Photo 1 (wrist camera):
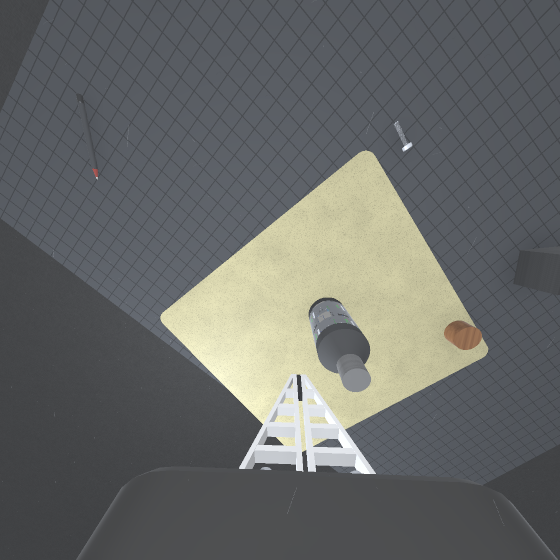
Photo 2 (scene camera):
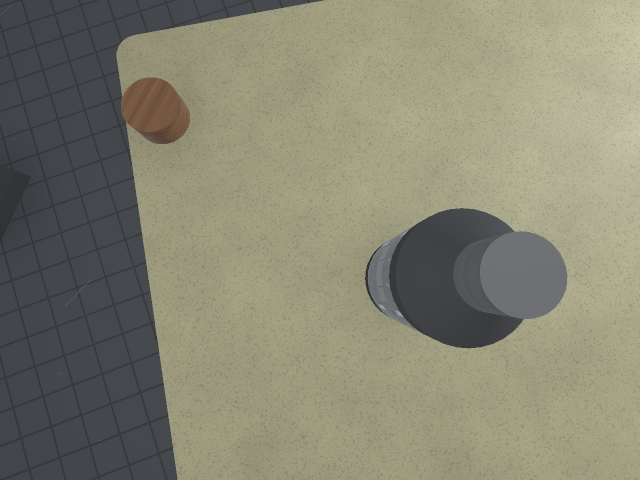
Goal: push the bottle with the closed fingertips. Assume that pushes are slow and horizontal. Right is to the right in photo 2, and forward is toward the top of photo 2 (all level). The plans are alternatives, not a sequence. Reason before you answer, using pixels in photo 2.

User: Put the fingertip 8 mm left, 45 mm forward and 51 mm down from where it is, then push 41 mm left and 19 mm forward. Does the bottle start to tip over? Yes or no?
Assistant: Center of mass: [433, 277]
Path: [591, 314] to [473, 261]
The push is 139 mm up, and the edge of the base is 31 mm past the center of mass.
Tipping takes table friction over about 0.2, and most tables have more.
Answer: Yes

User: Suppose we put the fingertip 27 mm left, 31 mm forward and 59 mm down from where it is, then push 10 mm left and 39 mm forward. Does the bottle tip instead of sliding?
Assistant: Center of mass: [433, 277]
Path: [526, 352] to [492, 247]
The push is 131 mm up, and the edge of the base is 31 mm past the center of mass.
Tipping takes table friction over about 0.2, and most tables have more.
Answer: Yes
